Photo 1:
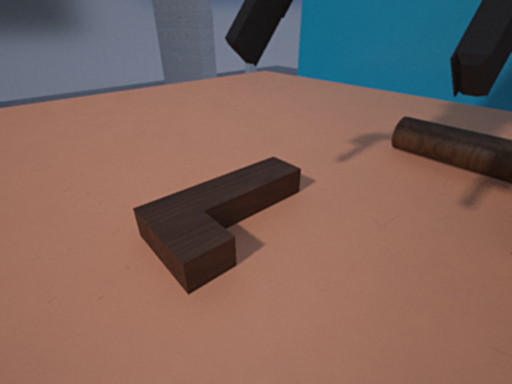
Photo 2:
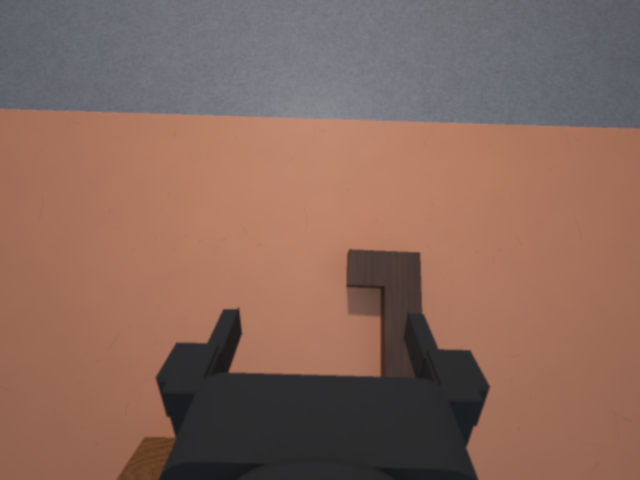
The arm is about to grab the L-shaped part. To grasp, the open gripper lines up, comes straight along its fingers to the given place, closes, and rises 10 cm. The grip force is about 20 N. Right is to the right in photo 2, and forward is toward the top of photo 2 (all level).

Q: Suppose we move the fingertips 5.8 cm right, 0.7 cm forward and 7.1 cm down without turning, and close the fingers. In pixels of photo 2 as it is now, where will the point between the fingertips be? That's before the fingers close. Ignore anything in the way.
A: (405, 312)

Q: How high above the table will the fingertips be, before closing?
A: 1.5 cm

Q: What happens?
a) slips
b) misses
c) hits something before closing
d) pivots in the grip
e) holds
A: e
